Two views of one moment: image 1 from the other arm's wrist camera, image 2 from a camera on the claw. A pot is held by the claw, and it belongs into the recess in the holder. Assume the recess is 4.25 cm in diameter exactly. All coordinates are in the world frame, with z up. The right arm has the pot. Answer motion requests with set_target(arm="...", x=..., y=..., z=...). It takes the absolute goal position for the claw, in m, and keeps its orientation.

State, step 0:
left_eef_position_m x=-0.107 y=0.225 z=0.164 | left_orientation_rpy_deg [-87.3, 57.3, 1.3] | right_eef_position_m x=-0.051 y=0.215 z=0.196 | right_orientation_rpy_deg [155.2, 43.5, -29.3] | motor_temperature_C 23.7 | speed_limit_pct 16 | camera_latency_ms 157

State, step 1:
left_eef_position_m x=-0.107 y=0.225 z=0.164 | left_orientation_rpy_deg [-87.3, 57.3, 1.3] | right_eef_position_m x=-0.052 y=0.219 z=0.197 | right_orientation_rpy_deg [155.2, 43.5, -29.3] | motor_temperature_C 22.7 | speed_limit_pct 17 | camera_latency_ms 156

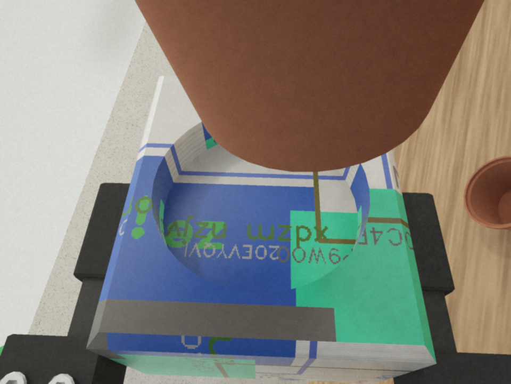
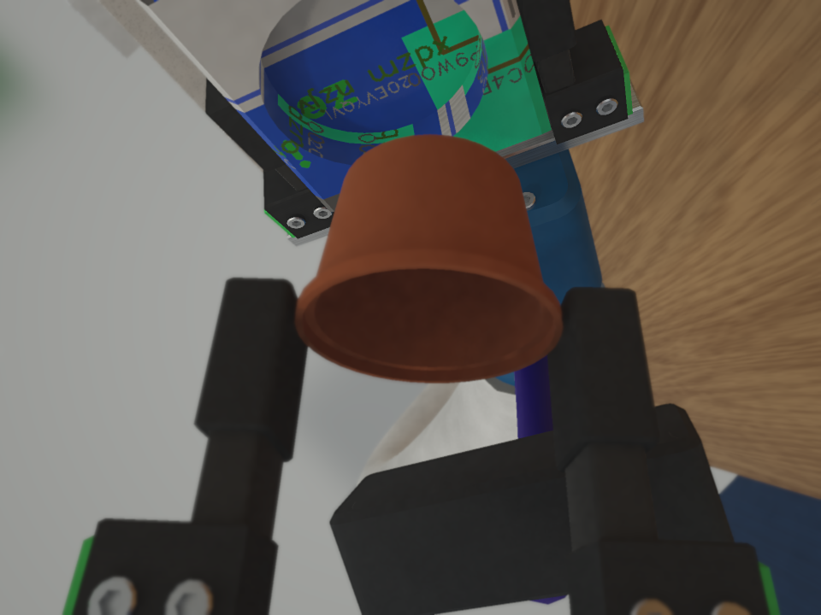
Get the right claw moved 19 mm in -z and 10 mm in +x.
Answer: set_target(arm="right", x=-0.042, y=0.219, z=0.178)
